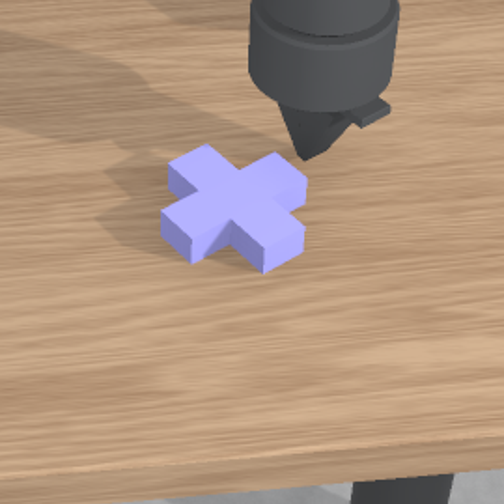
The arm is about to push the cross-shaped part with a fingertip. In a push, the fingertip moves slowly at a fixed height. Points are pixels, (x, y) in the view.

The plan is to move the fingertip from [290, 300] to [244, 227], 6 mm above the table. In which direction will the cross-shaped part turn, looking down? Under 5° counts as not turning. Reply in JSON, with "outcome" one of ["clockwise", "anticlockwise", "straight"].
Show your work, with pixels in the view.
In the view, it goes mostly up.
The center of mass is at [234, 207].
The push's line passes through the center of mass.
Pushing up, through the center of mass, slides it with almost no turn.
Answer: {"outcome": "straight"}
